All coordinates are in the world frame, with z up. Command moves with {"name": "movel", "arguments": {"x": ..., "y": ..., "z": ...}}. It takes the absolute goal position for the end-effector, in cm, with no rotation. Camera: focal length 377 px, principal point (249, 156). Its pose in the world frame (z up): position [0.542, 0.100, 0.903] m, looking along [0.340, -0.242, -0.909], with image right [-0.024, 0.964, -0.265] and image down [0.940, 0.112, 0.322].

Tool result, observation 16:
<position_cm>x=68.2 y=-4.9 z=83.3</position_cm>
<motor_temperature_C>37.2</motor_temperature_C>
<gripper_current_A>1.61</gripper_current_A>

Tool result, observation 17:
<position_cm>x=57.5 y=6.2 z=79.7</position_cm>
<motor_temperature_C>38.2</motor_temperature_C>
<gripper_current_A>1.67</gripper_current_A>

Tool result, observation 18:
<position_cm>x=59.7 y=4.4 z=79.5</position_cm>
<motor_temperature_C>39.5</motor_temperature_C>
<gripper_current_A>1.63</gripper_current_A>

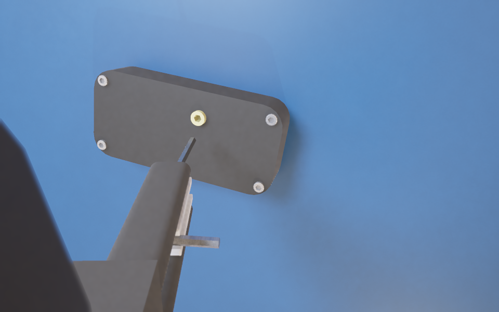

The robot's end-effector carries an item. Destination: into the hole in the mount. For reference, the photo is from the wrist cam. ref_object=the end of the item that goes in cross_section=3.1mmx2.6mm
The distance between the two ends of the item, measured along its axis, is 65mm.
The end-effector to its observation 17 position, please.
{"name": "movel", "arguments": {"x": 57.5, "y": 6.2, "z": 79.7}}
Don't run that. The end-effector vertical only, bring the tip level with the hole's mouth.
{"name": "movel", "arguments": {"x": 59.7, "y": 4.4, "z": 78.4}}
